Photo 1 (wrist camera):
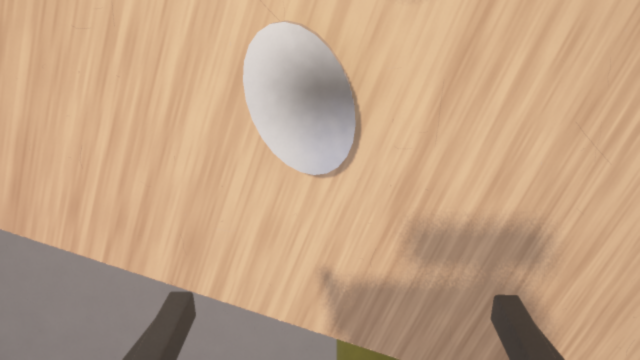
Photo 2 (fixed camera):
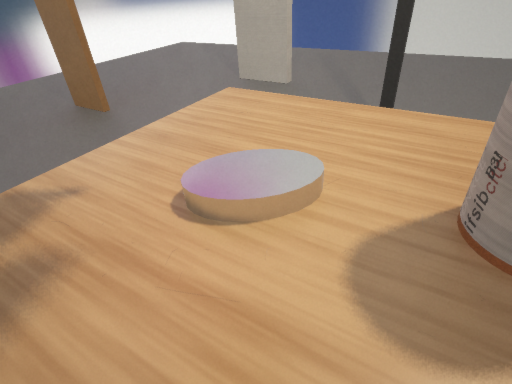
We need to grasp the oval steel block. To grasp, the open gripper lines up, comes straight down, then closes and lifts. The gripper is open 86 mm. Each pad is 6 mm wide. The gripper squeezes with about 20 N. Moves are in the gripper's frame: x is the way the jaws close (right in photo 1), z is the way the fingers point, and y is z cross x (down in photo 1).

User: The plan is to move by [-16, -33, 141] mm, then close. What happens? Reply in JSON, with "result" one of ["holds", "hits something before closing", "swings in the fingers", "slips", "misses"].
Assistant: {"result": "holds"}
